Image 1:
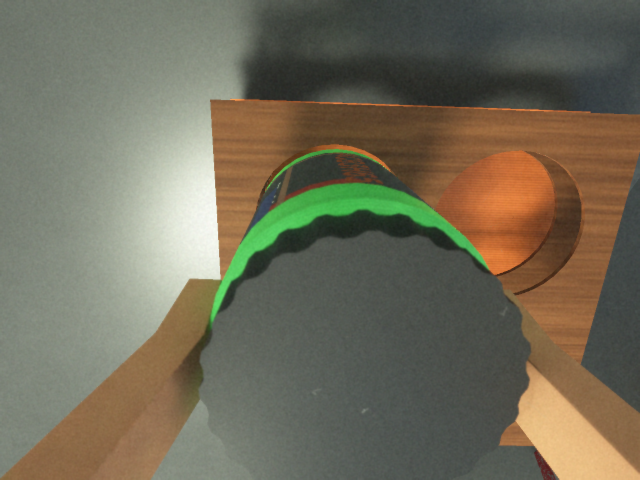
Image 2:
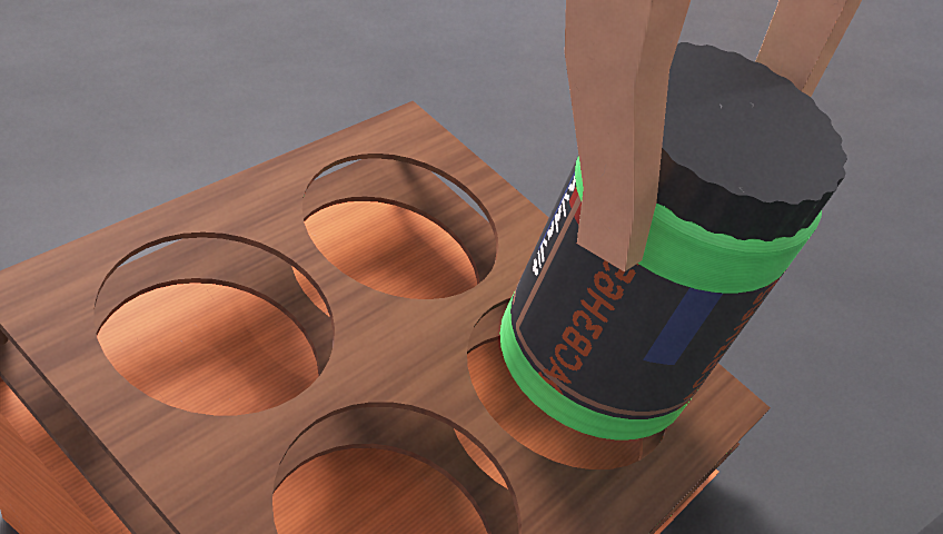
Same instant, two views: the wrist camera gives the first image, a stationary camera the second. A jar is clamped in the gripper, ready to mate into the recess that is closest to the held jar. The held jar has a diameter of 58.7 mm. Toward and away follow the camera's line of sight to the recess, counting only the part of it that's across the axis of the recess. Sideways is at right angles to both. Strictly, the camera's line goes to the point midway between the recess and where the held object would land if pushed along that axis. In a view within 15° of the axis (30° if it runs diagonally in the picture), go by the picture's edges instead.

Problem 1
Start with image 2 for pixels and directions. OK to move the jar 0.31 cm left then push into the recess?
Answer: Yes. It's already straight, so go ahead.
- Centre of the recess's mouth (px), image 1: (333, 223)
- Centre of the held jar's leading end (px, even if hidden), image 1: (334, 224)
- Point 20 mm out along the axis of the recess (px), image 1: (334, 239)
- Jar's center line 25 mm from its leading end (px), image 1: (338, 247)
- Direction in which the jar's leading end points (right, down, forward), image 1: [-0.05, -0.32, 0.95]
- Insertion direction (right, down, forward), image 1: [-0.01, -0.32, 0.95]
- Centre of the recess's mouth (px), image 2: (570, 375)
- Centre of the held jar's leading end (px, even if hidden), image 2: (593, 358)
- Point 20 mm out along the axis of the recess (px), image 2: (595, 334)
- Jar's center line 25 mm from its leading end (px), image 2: (625, 304)
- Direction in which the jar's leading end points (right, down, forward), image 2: [-0.27, 0.66, 0.70]
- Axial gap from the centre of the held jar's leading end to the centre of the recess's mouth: 1.22 cm
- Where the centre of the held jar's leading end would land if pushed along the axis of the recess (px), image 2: (578, 382)
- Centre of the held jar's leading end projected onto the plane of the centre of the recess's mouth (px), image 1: (333, 216)
